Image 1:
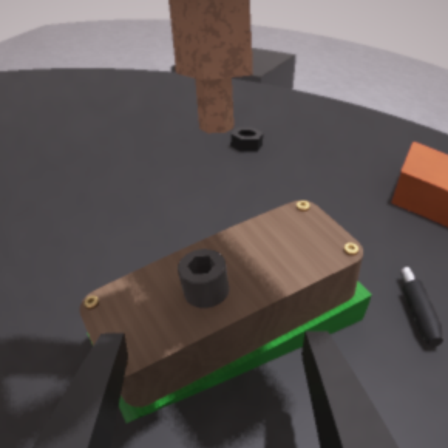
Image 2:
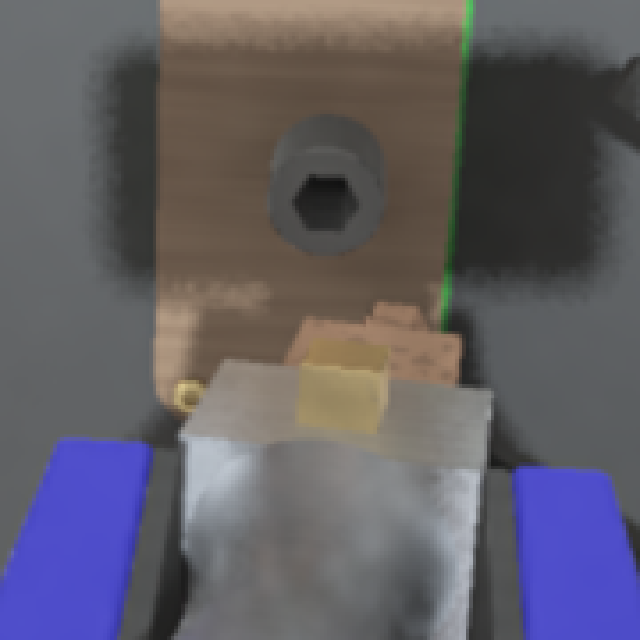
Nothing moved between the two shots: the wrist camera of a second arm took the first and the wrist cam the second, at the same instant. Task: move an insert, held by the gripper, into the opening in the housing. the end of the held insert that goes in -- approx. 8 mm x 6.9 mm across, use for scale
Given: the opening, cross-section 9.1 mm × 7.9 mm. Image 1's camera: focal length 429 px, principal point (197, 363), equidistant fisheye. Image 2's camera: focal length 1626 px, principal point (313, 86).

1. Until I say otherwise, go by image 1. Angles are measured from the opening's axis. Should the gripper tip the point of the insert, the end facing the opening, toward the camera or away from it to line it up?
Away from it

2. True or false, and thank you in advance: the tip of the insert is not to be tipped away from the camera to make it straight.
False

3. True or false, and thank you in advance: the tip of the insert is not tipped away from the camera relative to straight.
True

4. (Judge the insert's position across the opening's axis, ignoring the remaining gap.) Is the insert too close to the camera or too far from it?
Too close

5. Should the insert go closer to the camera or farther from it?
Farther

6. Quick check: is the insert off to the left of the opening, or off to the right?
It's off to the right.

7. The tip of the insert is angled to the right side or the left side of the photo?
It is angled to the left side.

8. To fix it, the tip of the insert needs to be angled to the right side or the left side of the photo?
It needs to be angled to the right side.
